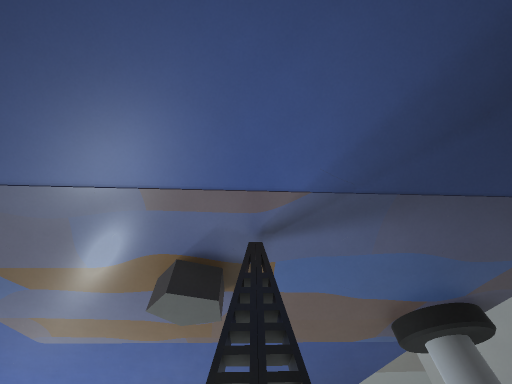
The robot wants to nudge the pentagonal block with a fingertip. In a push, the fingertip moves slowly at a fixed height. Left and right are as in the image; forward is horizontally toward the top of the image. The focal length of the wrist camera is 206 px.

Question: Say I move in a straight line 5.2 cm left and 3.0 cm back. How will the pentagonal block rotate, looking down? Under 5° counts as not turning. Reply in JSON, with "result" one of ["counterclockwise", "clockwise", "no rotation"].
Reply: {"result": "counterclockwise"}

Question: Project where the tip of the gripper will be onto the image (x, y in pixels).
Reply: [184, 271]
